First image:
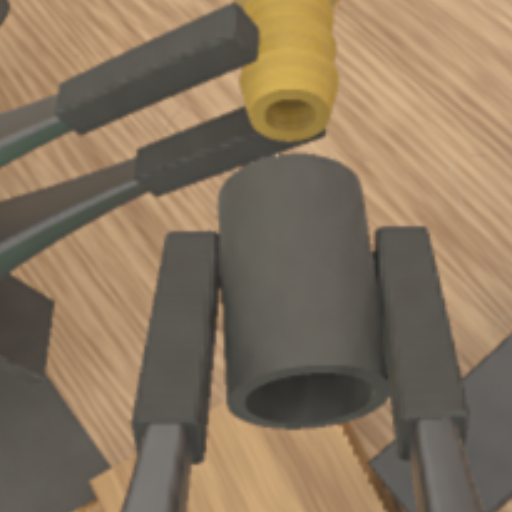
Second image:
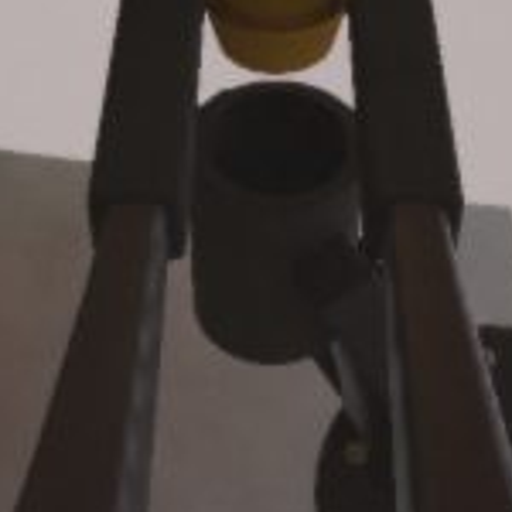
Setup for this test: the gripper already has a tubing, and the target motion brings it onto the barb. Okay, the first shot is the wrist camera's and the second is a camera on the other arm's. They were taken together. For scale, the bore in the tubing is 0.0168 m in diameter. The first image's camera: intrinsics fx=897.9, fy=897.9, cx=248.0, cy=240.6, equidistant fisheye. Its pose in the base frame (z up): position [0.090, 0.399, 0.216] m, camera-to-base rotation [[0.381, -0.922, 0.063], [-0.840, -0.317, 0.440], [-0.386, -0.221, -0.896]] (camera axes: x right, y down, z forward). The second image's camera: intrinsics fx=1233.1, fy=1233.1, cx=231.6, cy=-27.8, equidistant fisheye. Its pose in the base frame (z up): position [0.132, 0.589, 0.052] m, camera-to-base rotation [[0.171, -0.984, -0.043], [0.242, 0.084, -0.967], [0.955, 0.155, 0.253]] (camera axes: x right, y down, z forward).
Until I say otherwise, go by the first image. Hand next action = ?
Swing the tubing's tail end 4° left, pivoting on its leading end. Then guide it straight on.
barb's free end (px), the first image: [290, 115]
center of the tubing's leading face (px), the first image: [290, 197]
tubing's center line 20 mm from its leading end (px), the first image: [301, 317]
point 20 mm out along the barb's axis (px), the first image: [292, 222]
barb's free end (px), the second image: [275, 36]
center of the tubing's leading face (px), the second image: [278, 141]
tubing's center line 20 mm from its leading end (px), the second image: [273, 246]
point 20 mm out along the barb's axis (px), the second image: [275, 166]
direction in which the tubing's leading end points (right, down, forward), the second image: [0.00, -0.77, -0.64]
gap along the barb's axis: 15.7 mm
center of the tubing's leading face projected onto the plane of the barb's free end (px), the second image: [278, 37]
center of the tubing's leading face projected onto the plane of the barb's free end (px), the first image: [288, 115]
